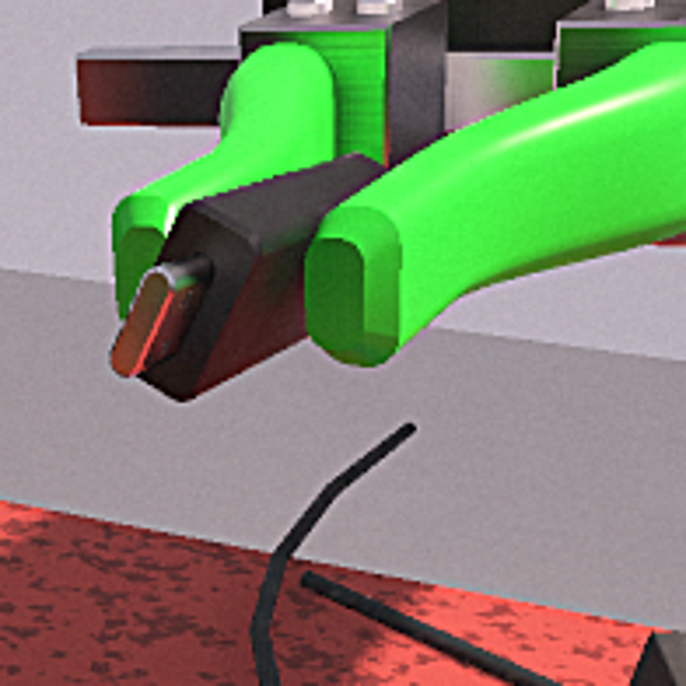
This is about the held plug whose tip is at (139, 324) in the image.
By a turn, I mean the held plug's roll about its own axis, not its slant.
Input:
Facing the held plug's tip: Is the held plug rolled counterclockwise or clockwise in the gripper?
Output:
clockwise
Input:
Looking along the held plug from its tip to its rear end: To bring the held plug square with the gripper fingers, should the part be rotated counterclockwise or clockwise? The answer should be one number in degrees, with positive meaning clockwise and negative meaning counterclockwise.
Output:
-25.2
